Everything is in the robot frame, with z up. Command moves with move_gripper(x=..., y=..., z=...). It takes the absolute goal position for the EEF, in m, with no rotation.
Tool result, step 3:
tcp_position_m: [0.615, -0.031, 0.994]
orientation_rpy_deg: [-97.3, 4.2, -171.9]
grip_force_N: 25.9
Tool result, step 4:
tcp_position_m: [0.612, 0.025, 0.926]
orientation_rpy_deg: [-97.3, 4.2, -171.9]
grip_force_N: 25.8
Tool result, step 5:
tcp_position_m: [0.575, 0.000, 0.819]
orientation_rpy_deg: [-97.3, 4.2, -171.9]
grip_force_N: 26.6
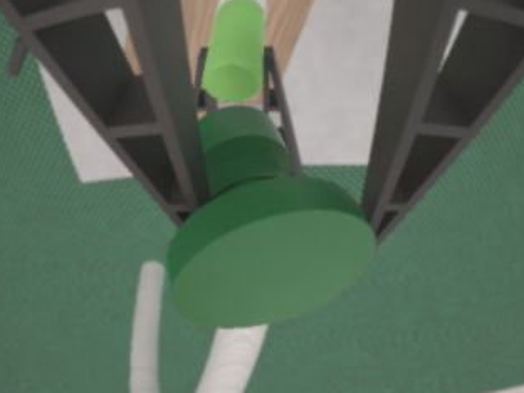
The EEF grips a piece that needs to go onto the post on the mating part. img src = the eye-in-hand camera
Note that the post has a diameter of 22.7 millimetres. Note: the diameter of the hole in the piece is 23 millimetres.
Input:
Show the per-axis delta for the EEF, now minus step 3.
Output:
[-0.040, 0.031, -0.175]
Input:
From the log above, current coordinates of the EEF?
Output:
[0.575, 0.000, 0.819]
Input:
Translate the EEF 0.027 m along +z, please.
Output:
move_gripper(x=0.575, y=0.000, z=0.846)
